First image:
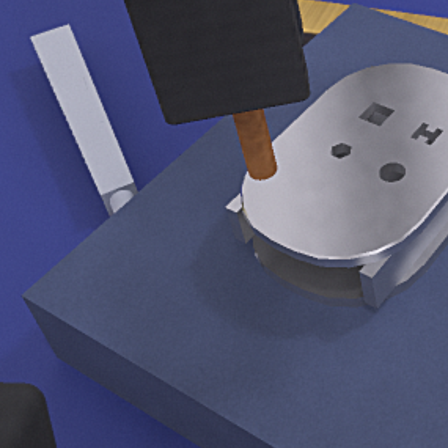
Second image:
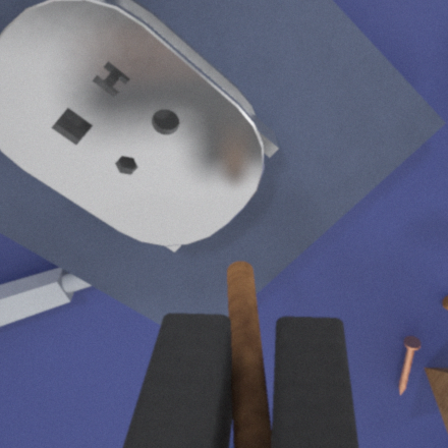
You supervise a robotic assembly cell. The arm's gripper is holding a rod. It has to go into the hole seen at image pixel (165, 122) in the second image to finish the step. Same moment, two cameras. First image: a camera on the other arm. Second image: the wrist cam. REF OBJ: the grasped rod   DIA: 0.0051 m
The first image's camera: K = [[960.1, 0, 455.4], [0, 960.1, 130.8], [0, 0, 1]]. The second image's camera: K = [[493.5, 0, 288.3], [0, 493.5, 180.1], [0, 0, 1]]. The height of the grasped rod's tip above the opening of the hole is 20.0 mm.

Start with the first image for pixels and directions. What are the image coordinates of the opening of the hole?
[392, 172]
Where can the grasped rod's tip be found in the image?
[263, 171]
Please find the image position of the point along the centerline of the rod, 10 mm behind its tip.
[252, 130]
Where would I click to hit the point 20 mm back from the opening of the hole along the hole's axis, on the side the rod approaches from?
[382, 98]
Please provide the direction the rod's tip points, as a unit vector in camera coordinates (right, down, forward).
[0.04, 0.72, 0.69]
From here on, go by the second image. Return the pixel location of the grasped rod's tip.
[240, 270]
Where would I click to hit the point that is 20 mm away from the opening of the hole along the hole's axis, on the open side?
[153, 163]
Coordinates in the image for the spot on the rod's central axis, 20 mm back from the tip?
[245, 347]
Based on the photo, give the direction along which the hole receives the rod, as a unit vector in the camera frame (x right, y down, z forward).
[-0.12, -0.46, 0.88]
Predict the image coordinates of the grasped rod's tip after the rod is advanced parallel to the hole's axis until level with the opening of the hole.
[237, 216]
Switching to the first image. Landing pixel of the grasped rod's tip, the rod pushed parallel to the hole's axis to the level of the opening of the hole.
[282, 244]
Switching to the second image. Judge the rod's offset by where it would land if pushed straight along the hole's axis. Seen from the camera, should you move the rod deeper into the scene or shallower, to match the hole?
Shallower
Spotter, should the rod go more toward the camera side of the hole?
Yes
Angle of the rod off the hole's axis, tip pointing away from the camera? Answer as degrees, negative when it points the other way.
0
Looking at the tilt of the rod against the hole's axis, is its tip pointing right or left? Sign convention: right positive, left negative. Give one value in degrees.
-1
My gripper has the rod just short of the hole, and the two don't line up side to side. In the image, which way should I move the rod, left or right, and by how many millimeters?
Left, 17 mm
